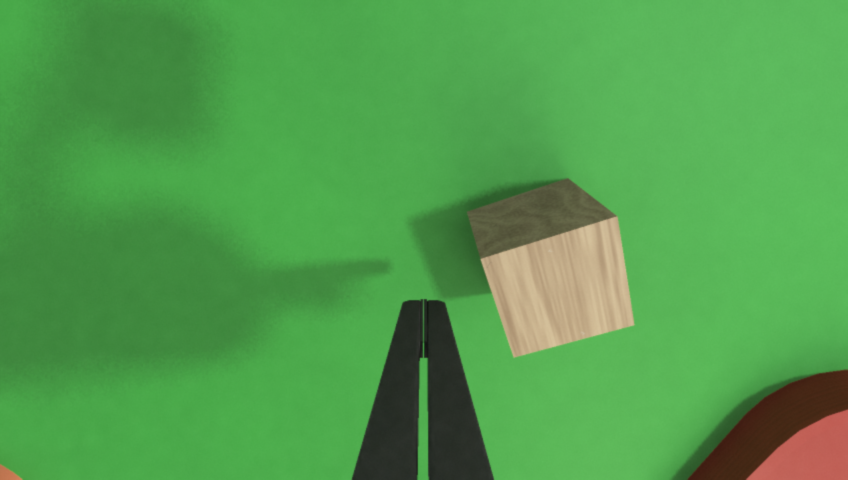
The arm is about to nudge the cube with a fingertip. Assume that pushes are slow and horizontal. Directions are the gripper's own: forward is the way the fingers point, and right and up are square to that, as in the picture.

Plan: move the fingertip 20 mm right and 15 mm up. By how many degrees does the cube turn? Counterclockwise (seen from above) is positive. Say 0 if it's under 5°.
-20

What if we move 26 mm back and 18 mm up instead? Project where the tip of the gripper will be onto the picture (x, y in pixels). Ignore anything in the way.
(423, 307)

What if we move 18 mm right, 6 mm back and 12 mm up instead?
(493, 281)

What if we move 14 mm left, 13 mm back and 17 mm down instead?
(372, 386)
